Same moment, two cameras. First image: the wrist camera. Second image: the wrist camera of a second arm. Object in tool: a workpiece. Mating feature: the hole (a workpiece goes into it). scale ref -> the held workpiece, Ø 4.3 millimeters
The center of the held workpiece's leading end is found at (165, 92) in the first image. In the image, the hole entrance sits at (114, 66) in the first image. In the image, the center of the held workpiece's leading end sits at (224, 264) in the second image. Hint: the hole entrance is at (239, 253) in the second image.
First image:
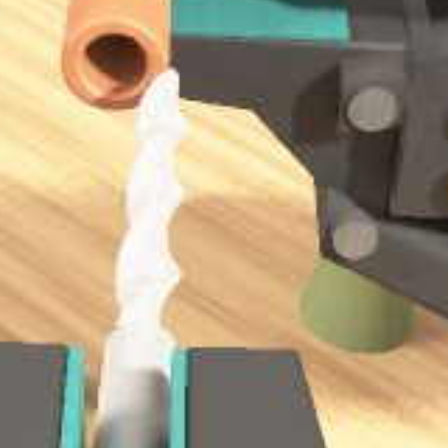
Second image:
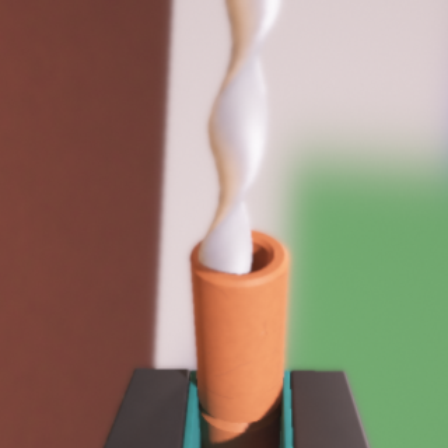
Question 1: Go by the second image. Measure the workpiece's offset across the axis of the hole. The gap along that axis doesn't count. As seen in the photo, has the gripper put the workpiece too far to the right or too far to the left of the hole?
It has put it too far to the left.

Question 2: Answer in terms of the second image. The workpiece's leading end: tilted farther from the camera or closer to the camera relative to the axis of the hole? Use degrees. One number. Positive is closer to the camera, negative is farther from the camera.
1

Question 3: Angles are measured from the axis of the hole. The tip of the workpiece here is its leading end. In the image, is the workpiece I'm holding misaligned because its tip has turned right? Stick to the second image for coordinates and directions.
No

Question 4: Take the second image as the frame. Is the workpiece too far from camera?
No

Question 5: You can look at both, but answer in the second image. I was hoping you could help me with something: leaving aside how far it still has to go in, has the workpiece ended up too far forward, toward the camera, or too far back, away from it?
forward
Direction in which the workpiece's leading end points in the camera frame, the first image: [0.01, -0.56, 0.83]
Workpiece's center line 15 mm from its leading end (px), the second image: (241, 83)
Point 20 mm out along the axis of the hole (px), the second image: (237, 12)
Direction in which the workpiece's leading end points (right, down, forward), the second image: [-0.13, 0.73, 0.67]
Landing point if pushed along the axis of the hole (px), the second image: (224, 282)
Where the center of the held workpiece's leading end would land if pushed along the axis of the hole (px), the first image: (166, 80)

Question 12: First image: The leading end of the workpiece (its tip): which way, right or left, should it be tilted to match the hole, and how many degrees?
Left, 2°
